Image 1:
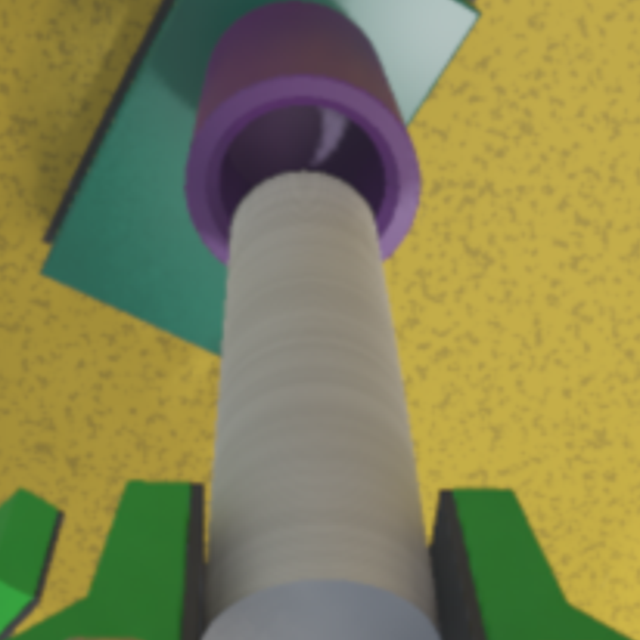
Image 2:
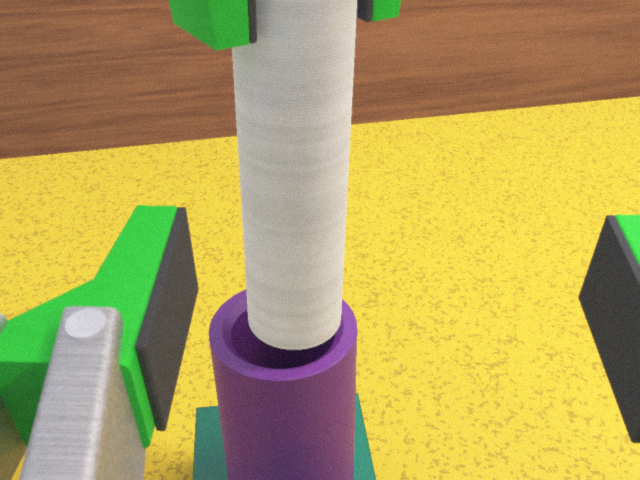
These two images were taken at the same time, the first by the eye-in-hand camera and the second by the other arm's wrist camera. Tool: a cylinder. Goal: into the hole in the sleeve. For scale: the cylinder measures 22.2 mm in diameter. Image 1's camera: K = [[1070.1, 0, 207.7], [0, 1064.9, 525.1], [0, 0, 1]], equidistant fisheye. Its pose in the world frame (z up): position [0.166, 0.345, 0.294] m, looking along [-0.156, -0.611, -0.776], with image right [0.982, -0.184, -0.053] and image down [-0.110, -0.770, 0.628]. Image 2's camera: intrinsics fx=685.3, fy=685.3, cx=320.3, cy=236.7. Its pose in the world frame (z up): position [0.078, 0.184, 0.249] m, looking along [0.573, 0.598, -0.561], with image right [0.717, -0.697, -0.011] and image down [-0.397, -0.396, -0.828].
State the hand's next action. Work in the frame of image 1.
Swing the cylinder's rear end 3° to the near side, pivoting on its leading end. Shift the cylinder 0.0056 m to the near side. Then guide it straight in.
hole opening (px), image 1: (302, 188)
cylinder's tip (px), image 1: (303, 238)
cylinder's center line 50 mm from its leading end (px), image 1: (312, 433)
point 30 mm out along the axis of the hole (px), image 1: (308, 268)
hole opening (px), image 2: (283, 325)
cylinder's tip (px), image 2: (294, 316)
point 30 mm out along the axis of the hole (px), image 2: (277, 224)
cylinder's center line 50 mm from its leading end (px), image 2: (293, 128)
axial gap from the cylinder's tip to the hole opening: 0.0069 m
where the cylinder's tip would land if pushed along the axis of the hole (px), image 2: (295, 337)
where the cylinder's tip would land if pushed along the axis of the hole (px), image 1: (302, 220)
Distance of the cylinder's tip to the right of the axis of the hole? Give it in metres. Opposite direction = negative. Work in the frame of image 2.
0.0029
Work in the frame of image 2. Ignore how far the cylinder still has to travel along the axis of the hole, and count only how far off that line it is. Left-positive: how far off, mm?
-2.9 mm
